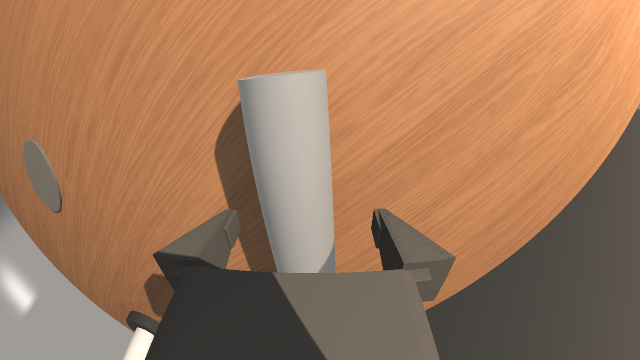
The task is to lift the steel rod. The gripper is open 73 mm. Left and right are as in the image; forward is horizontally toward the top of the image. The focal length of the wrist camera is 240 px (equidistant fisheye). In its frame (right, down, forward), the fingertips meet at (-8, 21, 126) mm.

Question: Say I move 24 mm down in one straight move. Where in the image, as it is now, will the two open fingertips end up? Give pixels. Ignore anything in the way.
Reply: (249, 196) and (365, 195)

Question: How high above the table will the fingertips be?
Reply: 11 mm

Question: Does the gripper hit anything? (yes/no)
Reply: no

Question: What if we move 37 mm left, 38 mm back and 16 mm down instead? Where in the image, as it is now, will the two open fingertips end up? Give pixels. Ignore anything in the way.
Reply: (208, 244) and (306, 248)

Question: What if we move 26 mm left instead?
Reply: (198, 217) and (323, 219)

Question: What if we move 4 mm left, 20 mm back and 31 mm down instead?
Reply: (250, 215) and (354, 214)

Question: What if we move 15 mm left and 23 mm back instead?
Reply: (224, 247) and (342, 250)

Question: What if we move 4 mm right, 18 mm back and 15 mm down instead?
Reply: (255, 227) and (370, 227)

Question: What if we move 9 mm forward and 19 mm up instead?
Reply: (224, 228) and (381, 228)

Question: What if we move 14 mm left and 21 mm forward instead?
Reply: (207, 186) and (348, 185)
